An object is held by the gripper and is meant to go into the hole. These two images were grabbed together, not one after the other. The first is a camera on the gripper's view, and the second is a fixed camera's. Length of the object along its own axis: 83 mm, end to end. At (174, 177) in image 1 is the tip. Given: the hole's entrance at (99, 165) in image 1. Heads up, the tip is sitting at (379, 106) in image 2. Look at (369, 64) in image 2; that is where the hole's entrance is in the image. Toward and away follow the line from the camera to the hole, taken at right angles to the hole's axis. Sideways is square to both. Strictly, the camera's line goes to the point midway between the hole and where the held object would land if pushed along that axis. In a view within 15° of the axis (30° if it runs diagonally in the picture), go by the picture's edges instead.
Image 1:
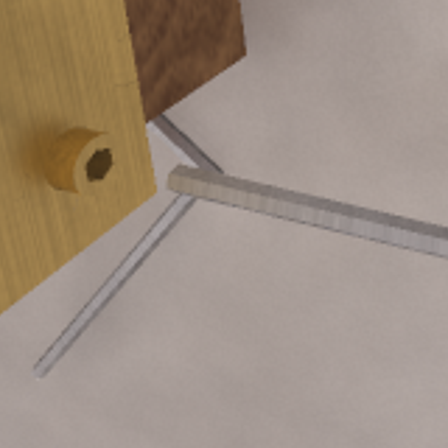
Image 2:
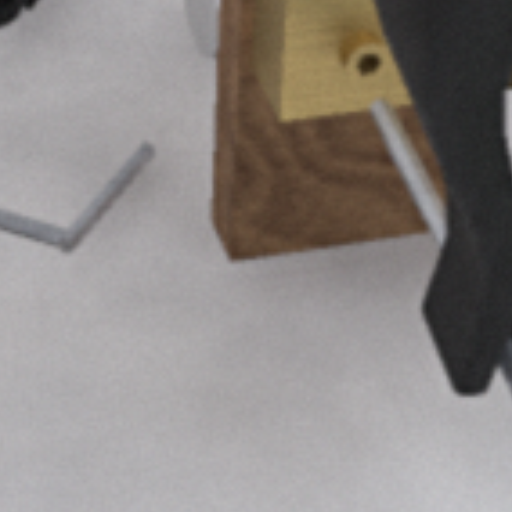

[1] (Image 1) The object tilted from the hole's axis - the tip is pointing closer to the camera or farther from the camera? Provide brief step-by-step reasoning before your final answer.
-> Tip at (174, 177)
30 mm back along its center line: (420, 236)
If it were straight, that would be at (416, 234)
The difference has a component of 5.4 px farther from the camera
At about 3.97 px/mm, that's 5.4 / 3.97 = 1.4 mm
Its tail end leans asin(1.4 / 30) = 3° that way, so its tip points closer to the camera
=> Closer
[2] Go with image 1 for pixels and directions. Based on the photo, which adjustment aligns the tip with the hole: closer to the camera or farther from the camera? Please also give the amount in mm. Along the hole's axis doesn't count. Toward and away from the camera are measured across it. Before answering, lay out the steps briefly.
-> Image 1: tip at (174, 177), hole at (99, 165)
Image 2: tip at (379, 106), hole at (369, 64)
Let g be the gap along the axis, d the offset away from image 1's camera, and s the offset downward in image 1
s ≈ -0.5 mm
In image 1 it looks 7.6 mm out along the axis: 0.76 g + 0.65 d = 7.6
In image 2 it looks -1.9 mm across the axis (right is positive): -0.95 d - 0.31 s = -1.9
Solving: g = 8.1 mm, d = 2.2 mm
=> Closer, 2.2 mm
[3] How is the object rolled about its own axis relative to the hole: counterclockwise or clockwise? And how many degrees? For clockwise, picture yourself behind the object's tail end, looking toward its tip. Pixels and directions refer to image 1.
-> Can't tell exactly from this view: probably between 30° clockwise and 2° counterclockwise. I'd look again from closer, or from another side.
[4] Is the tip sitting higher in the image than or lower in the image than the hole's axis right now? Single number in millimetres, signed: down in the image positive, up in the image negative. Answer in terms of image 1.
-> -0.5
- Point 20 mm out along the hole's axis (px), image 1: (252, 201)
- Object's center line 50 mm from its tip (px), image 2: (495, 333)
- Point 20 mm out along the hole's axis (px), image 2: (415, 139)
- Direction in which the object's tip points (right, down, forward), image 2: [-0.26, -0.48, 0.84]
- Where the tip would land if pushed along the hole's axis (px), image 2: (361, 76)
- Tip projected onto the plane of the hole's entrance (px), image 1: (114, 163)
